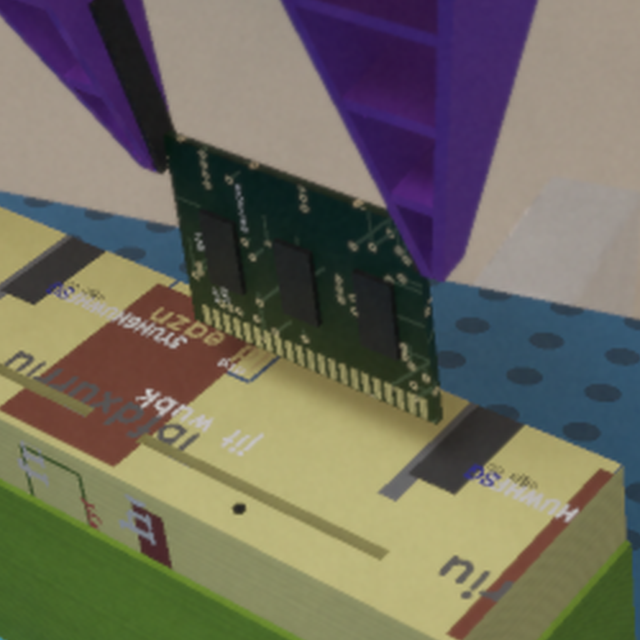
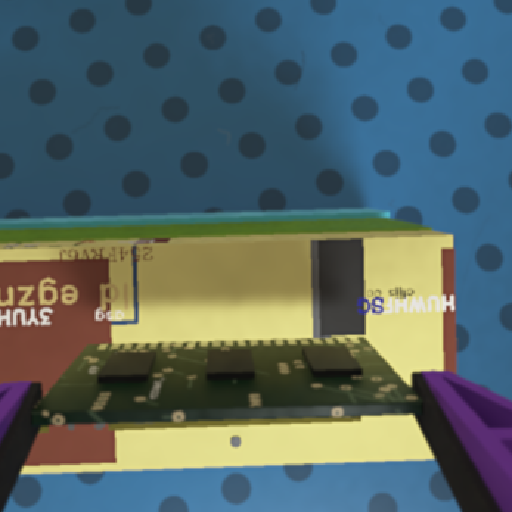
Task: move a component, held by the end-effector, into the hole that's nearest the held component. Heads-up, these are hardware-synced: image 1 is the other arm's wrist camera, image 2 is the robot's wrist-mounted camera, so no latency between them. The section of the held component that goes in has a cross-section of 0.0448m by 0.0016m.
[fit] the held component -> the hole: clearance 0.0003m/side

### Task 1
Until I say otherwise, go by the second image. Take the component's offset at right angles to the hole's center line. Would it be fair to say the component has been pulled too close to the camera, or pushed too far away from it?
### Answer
pulled
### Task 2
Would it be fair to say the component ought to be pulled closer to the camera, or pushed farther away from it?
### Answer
pushed
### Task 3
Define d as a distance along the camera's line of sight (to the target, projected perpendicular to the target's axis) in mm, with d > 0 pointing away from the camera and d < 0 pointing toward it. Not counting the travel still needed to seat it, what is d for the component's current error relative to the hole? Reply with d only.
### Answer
-16
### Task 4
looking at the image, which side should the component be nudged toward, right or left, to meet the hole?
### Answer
right
